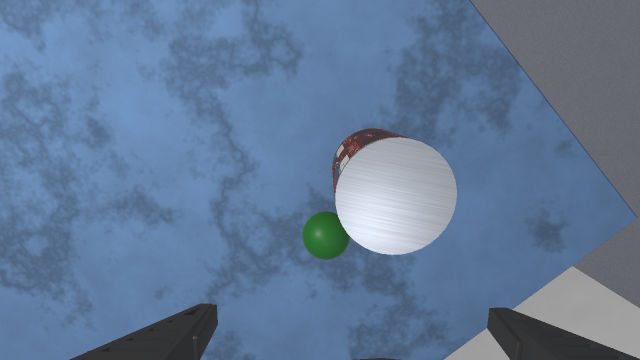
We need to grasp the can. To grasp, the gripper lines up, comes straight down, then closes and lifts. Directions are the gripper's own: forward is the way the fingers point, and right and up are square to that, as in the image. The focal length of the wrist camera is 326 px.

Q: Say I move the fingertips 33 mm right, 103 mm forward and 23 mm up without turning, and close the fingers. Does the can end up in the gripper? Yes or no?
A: Yes

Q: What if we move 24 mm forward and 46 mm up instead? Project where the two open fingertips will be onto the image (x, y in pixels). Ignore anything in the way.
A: (229, 180) and (471, 182)

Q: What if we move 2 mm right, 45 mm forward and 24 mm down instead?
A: (251, 303) and (444, 305)

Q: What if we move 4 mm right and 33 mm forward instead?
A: (249, 271) and (462, 274)

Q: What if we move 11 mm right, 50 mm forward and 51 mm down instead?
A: (271, 342) and (453, 345)
